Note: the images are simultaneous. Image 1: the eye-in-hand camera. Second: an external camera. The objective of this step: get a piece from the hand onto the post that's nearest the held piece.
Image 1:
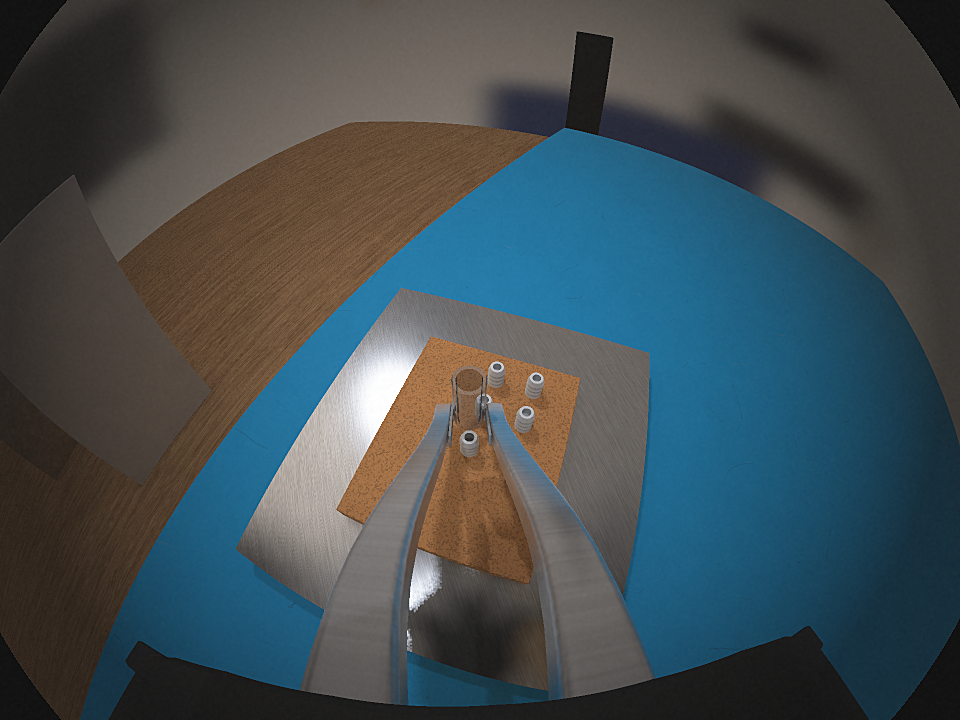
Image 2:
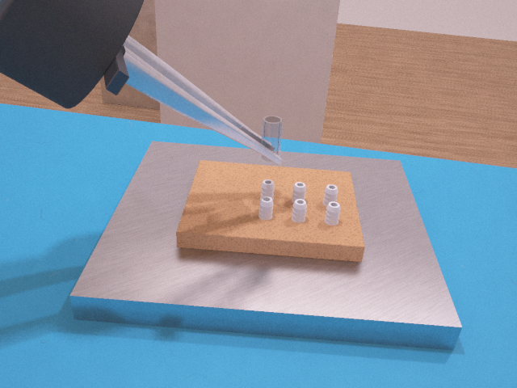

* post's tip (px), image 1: [469, 437]
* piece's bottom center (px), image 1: [469, 417]
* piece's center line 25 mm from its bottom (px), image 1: [469, 383]
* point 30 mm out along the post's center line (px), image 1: [469, 403]
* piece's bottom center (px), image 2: [270, 157]
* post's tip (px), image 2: [268, 182]
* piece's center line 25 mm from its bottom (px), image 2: [272, 122]
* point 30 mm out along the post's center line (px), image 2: [271, 142]
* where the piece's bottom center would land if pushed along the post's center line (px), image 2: [268, 182]
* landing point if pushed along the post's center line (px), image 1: [469, 437]
